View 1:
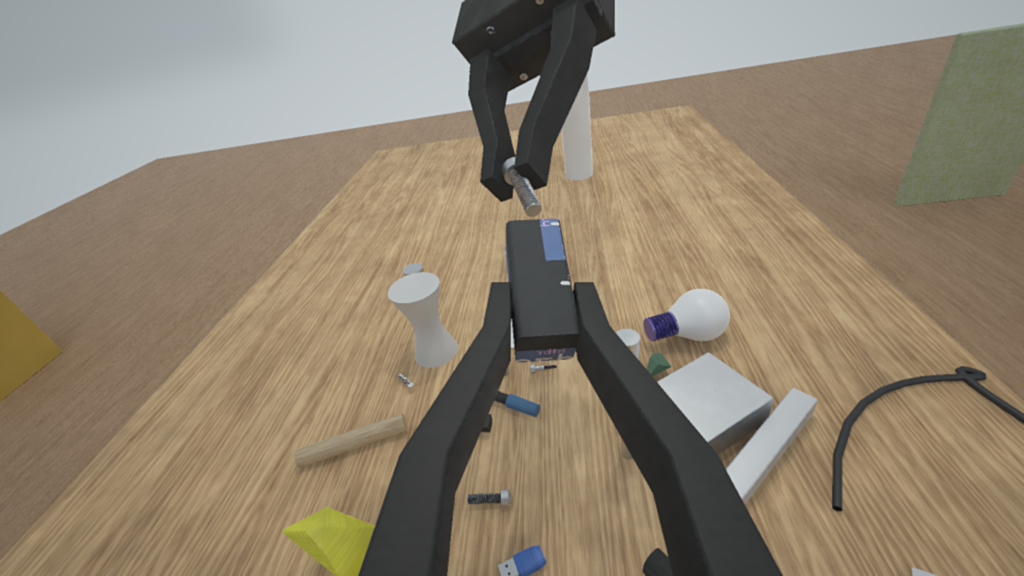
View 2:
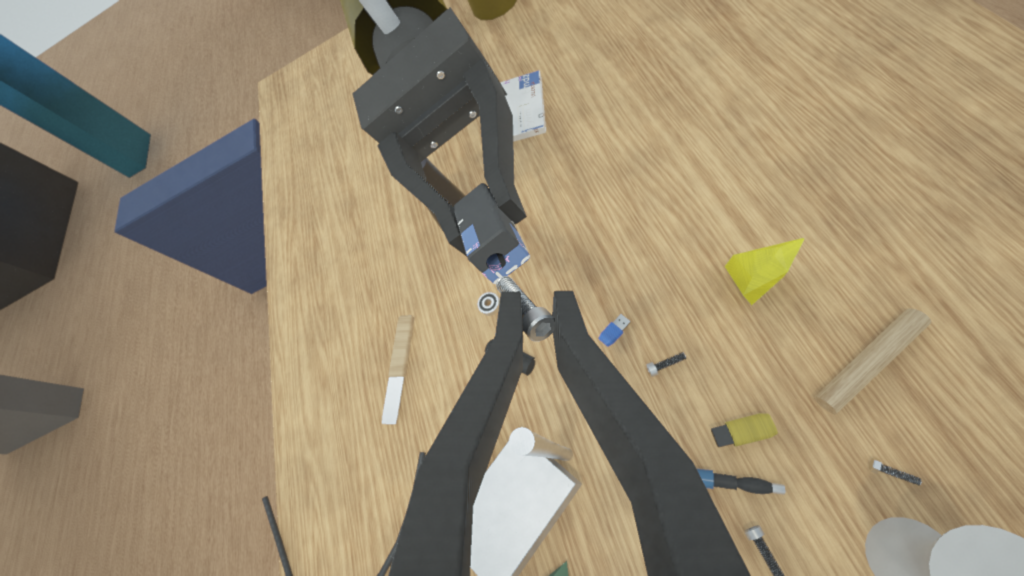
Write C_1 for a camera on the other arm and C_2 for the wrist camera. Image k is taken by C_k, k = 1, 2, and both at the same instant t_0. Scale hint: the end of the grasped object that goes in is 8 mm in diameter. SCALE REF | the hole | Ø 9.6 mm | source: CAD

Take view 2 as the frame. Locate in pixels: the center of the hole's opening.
[496, 262]
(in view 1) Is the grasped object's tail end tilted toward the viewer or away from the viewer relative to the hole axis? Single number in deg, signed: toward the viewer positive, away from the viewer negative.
-5
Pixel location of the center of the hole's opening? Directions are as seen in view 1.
[536, 235]
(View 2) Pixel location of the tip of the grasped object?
[503, 283]
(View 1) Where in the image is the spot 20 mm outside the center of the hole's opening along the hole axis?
[531, 201]
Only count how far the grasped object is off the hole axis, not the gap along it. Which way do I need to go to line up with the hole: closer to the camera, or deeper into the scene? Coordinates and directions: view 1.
Closer to the camera.
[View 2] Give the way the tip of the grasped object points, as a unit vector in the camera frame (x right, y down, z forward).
[-0.44, -0.51, 0.74]
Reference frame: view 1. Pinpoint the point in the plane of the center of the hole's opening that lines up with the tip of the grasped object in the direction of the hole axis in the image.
[537, 237]
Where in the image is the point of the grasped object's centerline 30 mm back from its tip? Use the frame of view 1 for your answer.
[515, 172]
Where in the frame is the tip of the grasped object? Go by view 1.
[534, 210]
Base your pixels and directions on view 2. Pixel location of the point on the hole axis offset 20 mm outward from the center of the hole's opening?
[505, 286]
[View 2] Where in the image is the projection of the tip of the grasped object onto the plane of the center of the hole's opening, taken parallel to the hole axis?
[496, 264]
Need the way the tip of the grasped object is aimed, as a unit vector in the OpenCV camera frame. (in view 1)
[0.27, 0.74, -0.61]
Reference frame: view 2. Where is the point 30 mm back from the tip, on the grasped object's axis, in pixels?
[537, 322]
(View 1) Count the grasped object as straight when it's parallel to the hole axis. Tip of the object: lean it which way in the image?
Left
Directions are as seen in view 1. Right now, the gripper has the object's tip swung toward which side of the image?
Right
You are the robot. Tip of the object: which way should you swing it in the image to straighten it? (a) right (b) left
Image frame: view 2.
a
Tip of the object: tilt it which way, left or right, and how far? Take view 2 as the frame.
13° to the right
